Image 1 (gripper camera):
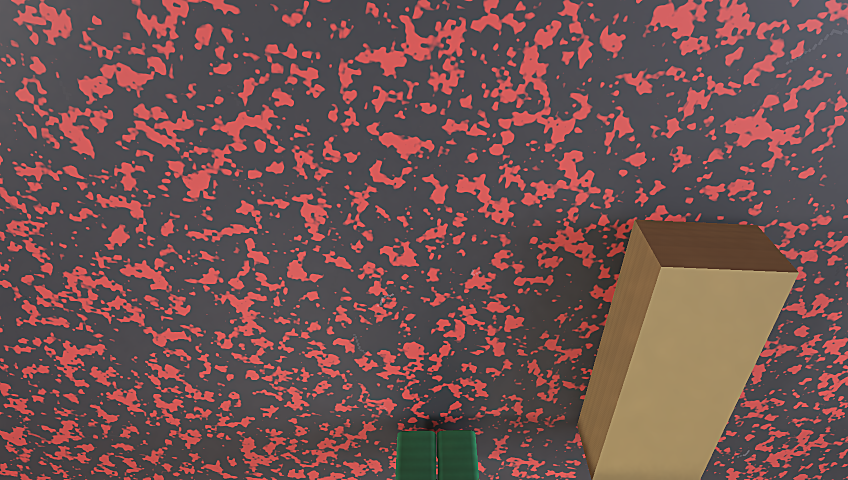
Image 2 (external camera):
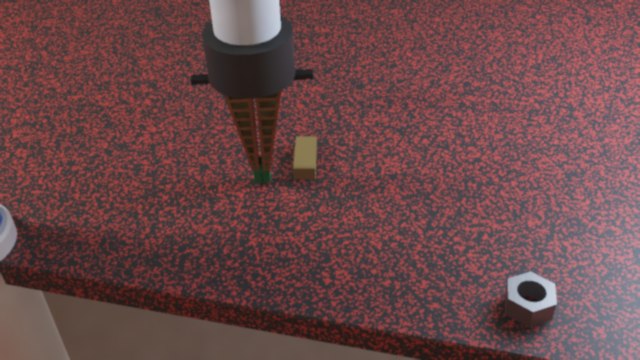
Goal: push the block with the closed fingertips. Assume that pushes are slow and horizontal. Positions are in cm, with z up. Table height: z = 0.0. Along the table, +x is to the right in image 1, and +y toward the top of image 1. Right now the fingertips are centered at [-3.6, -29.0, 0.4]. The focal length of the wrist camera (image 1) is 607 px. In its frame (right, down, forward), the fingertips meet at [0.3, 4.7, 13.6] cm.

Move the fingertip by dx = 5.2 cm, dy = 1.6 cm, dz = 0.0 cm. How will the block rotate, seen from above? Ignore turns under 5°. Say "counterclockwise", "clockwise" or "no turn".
counterclockwise
